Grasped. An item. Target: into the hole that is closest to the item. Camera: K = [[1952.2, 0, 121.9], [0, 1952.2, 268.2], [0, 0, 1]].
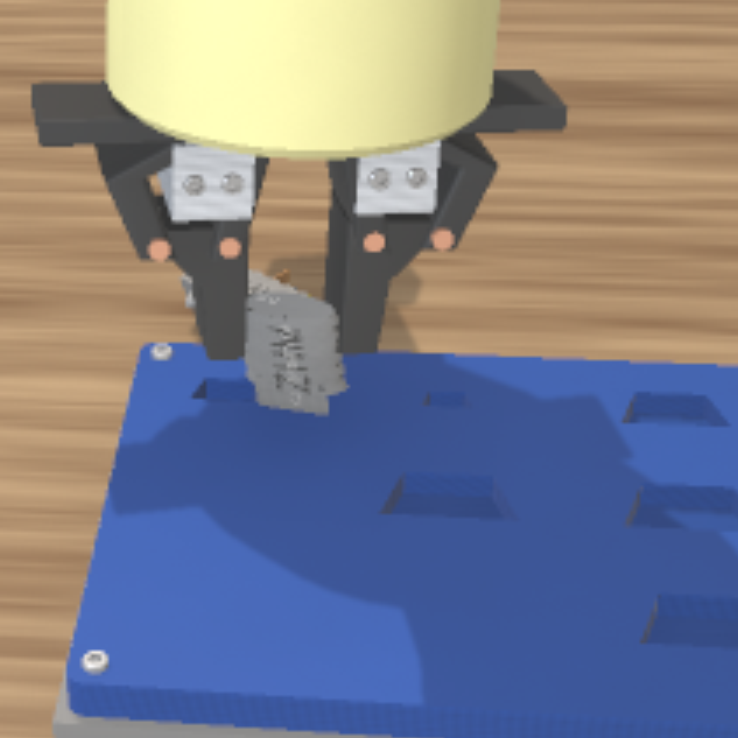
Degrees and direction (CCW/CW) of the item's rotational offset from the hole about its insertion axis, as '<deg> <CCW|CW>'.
12.8 CW
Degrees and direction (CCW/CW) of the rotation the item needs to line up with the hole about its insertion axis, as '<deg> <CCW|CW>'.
12.8 CCW
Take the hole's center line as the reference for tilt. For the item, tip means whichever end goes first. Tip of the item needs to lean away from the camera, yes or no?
No
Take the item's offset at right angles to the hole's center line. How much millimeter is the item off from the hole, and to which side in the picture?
16.4 mm to the right
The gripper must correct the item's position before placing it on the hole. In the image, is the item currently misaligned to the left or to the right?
To the right
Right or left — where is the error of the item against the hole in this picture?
Right
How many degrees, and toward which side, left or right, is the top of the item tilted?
6.3 degrees, left
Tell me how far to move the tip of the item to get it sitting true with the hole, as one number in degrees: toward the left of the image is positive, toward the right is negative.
6.3°
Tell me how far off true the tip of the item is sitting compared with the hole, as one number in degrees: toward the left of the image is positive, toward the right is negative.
-6.3°
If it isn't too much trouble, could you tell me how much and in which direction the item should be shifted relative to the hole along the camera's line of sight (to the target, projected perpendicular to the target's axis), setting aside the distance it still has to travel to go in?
5.2 mm away from the camera
